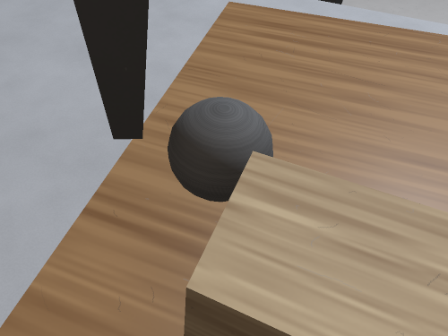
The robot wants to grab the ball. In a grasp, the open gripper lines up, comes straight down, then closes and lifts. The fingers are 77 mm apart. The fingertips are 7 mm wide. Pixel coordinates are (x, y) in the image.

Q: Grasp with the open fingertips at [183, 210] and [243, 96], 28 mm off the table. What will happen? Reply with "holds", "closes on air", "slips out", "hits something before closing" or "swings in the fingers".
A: holds
